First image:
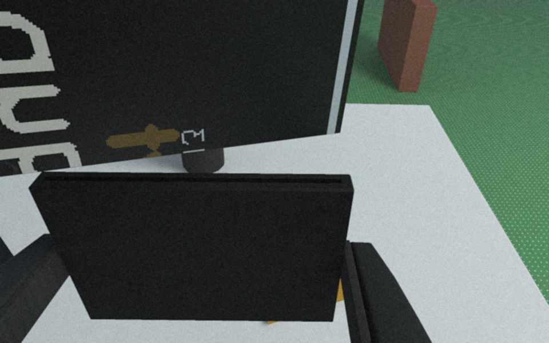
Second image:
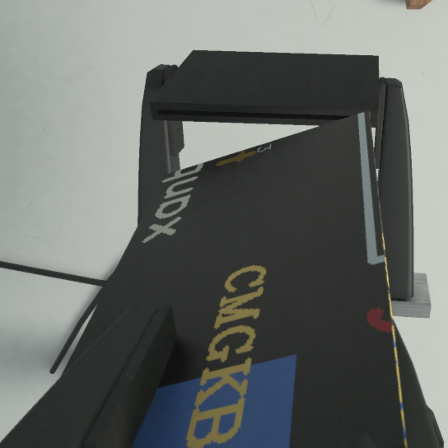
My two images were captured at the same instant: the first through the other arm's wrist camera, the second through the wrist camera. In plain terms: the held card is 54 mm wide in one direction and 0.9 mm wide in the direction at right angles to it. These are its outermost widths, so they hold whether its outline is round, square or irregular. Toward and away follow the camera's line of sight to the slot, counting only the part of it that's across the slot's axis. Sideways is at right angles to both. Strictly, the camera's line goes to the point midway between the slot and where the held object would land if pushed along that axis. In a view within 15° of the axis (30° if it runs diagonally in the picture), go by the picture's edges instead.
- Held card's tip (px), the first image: [189, 151]
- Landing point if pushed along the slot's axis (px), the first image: [195, 193]
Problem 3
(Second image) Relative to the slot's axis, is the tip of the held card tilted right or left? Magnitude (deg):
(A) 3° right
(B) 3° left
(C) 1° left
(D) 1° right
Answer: B
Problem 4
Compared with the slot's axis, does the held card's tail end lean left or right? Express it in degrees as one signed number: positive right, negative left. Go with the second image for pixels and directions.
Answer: 3
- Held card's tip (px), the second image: [263, 145]
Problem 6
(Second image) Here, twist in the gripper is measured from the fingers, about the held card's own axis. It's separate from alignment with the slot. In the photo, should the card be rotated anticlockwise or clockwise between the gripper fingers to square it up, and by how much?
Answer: It should be rotated 18° clockwise between the fingers.
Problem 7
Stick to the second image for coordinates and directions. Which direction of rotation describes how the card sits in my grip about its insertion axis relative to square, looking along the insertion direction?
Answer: Counterclockwise
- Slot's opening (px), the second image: [263, 115]
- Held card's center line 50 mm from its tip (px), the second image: [230, 283]
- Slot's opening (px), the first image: [193, 179]
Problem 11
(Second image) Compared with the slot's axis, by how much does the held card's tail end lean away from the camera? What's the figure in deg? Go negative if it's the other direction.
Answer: -1
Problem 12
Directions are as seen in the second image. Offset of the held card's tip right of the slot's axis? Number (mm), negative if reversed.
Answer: 2.5
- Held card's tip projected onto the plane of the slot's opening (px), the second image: [269, 129]
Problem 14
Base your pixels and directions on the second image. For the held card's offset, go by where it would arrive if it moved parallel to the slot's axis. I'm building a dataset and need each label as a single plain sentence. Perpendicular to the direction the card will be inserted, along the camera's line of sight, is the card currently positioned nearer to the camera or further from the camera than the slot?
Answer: It is positioned further from the camera.
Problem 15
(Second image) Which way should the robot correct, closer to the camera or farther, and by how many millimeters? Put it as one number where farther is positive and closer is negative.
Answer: -3.1 mm
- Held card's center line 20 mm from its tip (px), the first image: [178, 23]
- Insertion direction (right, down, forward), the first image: [0.00, 0.81, 0.59]
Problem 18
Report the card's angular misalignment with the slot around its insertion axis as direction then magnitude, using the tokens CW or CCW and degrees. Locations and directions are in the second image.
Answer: CCW 20
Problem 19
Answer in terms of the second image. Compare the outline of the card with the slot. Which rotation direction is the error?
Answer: Counterclockwise
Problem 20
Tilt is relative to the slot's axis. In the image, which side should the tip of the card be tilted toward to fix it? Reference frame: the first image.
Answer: Right
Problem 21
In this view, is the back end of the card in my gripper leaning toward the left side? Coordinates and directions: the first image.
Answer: No
